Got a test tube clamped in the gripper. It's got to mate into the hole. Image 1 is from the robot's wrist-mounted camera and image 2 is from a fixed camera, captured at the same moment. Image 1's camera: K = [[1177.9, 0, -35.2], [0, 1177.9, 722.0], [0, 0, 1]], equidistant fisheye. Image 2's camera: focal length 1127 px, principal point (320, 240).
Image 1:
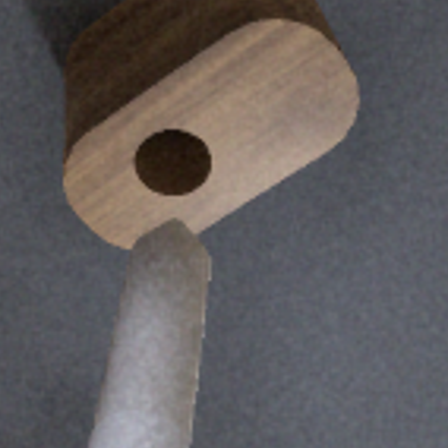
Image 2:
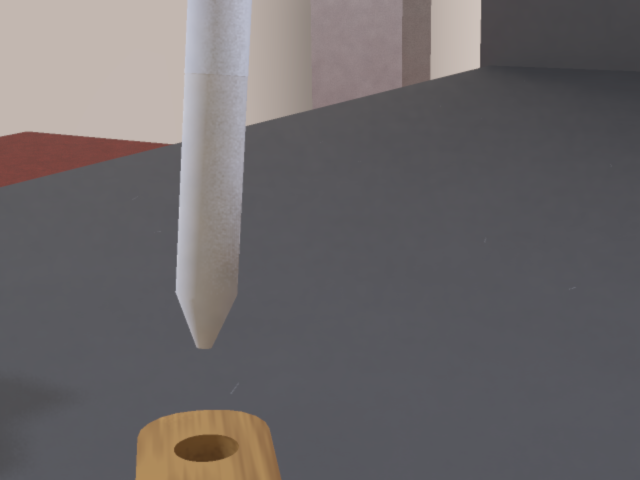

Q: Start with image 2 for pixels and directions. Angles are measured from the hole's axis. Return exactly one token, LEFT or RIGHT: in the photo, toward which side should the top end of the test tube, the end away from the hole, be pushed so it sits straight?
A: LEFT
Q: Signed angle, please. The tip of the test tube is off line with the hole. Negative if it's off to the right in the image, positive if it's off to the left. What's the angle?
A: 4.9°
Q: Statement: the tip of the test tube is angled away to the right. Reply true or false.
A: false
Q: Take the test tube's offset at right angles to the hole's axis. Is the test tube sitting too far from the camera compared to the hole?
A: Yes
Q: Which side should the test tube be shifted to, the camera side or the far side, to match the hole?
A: The camera side, 0.9 mm.
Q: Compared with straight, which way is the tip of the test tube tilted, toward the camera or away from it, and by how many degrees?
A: Toward the camera, 6.4°
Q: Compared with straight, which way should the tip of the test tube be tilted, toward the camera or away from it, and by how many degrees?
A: Away from the camera, 6.4°
